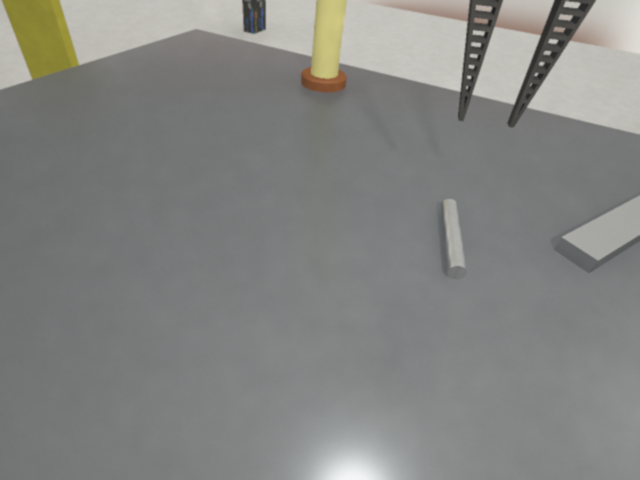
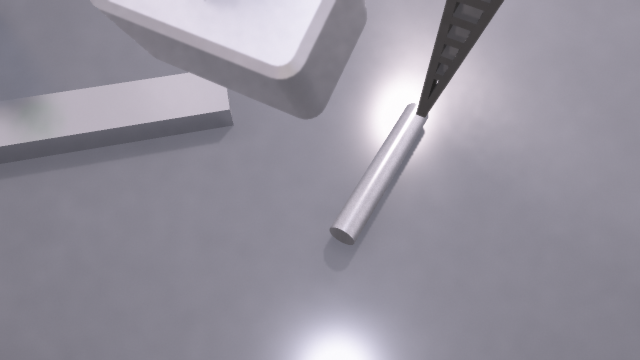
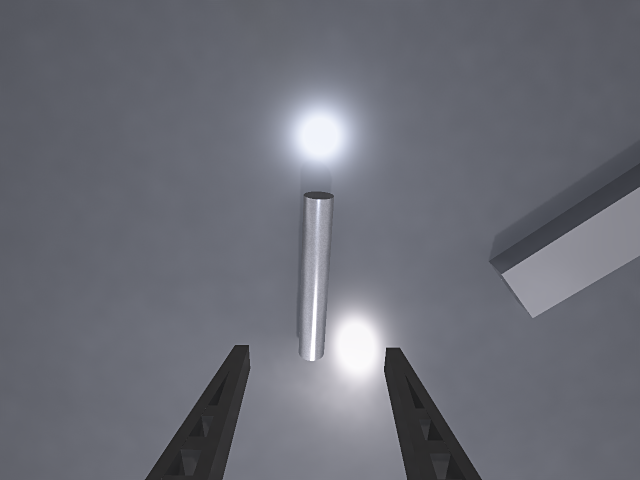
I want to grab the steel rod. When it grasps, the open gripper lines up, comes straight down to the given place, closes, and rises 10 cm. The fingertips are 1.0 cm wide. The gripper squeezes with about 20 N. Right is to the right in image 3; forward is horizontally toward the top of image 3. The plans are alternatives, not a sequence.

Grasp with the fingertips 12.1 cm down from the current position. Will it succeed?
Yes

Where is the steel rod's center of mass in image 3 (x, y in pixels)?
(314, 280)

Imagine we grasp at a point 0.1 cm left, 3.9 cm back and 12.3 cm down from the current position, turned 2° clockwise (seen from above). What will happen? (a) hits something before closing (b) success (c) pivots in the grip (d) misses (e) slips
b

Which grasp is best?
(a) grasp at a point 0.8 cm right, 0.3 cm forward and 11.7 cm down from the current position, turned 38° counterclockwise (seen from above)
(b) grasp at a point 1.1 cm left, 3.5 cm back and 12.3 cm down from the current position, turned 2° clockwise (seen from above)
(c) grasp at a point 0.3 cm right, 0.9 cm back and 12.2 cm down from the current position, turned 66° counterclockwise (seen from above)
(b)

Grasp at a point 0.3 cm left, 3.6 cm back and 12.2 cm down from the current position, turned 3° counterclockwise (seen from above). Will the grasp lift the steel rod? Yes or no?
Yes
